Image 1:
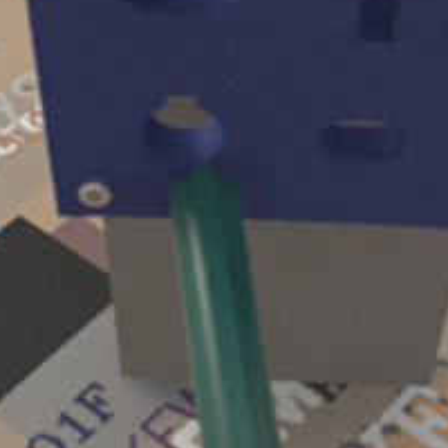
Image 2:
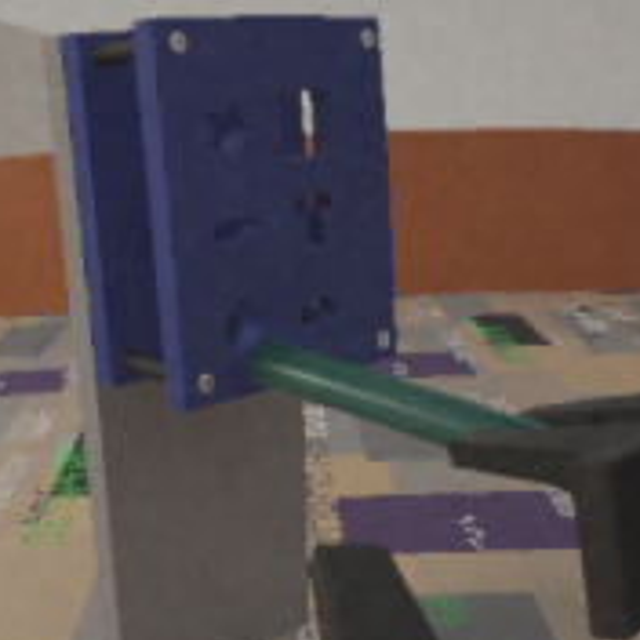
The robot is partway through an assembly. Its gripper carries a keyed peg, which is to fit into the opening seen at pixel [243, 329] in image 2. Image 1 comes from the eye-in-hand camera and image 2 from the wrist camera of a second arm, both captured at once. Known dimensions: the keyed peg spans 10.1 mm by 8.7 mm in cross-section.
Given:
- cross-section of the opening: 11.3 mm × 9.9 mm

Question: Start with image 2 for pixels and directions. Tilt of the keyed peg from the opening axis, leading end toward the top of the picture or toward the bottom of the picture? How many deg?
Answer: Up, 2 degrees
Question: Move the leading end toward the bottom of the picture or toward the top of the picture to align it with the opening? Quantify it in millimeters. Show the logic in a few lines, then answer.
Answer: Leading end at (261, 364), opening at (243, 329)
Gap along the axis ≈ 1.9 mm
Pushed straight in, it lands at (255, 362)
Its miss has a component of 29.7 px toward the bottom of the picture
Scale that way ≈ 4.65 px/mm
Offset = 29.7 / 4.65 = 6.4 mm
Final answer: Up, 6.4 mm
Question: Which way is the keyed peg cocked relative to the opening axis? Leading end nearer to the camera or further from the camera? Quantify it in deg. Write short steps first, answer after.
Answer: Leading end at (261, 364)
50 mm back along its center line: (458, 428)
If it were straight, that would be at (433, 410)
The difference has a component of 32.1 px further from the camera
At about 3.42 px/mm, that's 32.1 / 3.42 = 9.4 mm
Its tail end leans asin(9.4 / 50) = 11° that way, so its leading end points nearer to the camera
Final answer: Nearer, 11 degrees
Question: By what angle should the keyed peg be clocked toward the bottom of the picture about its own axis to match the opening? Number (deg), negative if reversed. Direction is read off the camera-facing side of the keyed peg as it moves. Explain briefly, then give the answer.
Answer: Across its leading end, its midline runs from (260, 341) to (261, 385)
Matched to the opening, that would run from (261, 341) to (260, 386)
So it's rolled about 2° toward the bottom of the picture
Final answer: -2
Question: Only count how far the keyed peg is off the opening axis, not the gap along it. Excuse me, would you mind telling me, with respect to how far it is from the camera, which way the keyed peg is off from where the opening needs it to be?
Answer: Too far from the camera
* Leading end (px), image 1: (203, 193)
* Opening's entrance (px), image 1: (182, 136)
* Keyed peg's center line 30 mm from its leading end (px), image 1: (235, 404)
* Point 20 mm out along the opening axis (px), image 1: (171, 260)
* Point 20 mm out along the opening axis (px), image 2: (305, 343)
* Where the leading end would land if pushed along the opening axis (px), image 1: (204, 182)
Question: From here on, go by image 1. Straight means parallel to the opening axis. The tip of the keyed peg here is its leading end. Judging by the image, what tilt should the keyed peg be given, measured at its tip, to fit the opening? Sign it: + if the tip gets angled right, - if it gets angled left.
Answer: 10°
